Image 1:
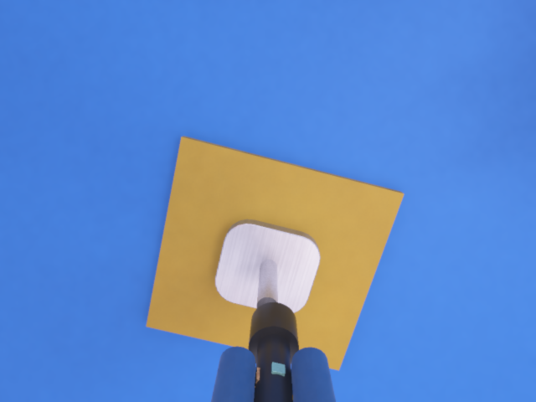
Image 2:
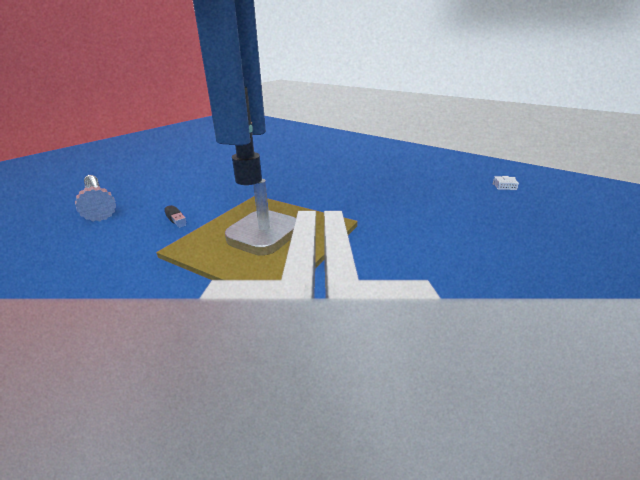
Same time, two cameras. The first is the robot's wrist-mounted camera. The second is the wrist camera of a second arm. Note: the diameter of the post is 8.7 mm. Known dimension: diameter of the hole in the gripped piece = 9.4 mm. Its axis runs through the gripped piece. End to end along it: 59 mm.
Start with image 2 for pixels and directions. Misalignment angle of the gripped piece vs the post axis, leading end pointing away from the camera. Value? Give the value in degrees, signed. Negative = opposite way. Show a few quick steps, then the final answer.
Leading end at (248, 180)
20 mm back along its center line: (245, 151)
If it were straight, that would be at (244, 151)
The difference has a component of 0.0 px towards the camera
At about 0.46 px/mm, that's 0.0 / 0.46 = 0.0 mm
Its back end leans asin(0.0 / 20) = 0° that way
=> 0
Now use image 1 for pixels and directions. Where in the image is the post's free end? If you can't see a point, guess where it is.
(267, 306)
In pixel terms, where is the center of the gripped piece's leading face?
(273, 321)
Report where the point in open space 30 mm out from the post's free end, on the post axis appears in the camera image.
(265, 355)
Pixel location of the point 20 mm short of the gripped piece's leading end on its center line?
(273, 353)
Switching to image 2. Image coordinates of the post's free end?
(259, 180)
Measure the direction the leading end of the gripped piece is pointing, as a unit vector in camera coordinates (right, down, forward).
[0.01, 0.85, 0.53]
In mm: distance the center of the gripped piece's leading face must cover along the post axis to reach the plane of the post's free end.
0.8 mm
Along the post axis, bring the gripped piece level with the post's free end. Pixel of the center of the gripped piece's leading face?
(248, 181)
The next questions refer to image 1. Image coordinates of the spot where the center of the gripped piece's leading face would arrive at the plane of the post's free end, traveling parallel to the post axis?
(273, 320)
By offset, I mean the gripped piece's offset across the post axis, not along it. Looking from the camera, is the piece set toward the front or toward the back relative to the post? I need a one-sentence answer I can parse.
It is set toward the back.
